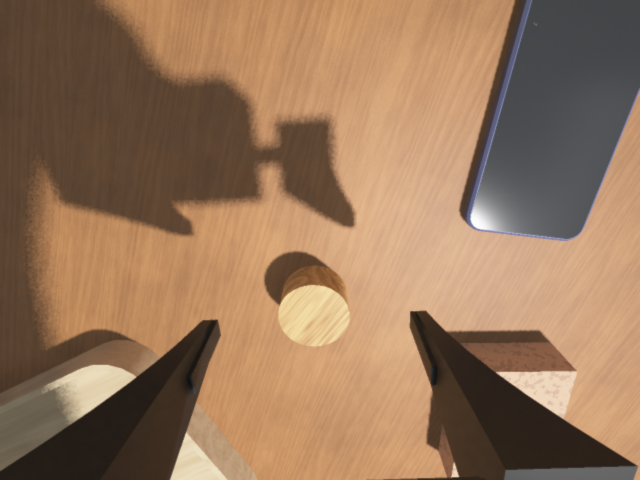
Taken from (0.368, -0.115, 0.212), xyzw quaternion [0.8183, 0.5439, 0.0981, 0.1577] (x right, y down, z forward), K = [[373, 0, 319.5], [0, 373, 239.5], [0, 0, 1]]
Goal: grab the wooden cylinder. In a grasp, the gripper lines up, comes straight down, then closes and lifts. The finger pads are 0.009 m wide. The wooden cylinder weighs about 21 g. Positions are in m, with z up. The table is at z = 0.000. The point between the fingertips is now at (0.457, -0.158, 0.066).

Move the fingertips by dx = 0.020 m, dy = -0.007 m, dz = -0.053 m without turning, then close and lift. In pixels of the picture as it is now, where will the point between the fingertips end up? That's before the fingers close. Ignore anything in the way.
(318, 303)

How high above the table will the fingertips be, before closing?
0.013 m

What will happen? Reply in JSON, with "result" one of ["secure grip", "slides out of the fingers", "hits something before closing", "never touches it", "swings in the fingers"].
{"result": "secure grip"}
